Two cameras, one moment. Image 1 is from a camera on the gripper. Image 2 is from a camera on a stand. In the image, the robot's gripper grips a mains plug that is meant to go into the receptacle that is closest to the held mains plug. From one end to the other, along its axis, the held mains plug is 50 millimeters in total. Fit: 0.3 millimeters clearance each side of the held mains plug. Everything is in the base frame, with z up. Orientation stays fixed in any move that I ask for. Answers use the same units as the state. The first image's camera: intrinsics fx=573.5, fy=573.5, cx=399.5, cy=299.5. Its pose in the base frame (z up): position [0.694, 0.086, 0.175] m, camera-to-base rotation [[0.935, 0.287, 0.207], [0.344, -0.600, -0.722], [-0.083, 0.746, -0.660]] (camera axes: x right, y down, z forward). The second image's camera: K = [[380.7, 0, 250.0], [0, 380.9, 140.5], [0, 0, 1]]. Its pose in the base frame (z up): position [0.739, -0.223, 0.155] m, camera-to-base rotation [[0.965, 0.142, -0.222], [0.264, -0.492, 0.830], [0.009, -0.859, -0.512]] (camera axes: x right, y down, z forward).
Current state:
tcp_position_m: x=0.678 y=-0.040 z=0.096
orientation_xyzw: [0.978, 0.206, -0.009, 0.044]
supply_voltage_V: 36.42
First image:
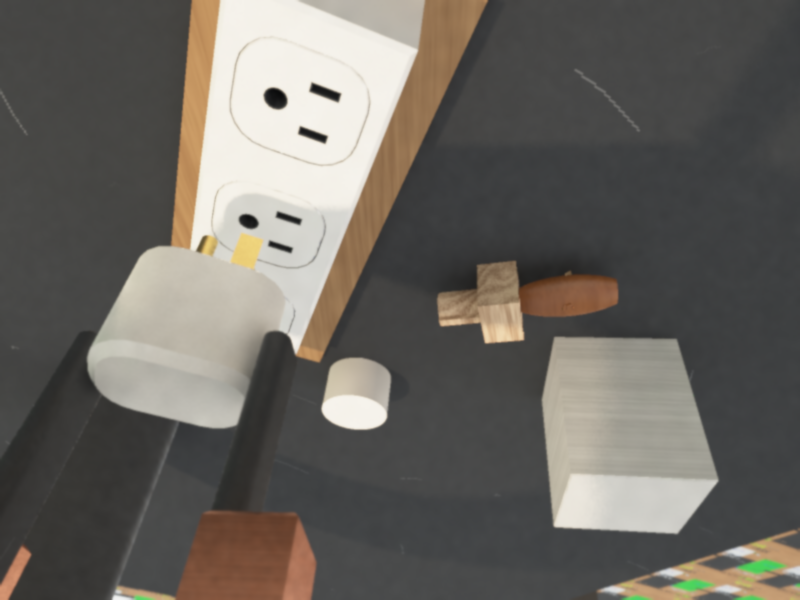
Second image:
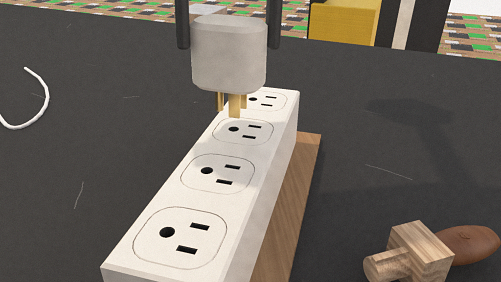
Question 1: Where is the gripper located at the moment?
x=0.678 y=-0.040 z=0.096
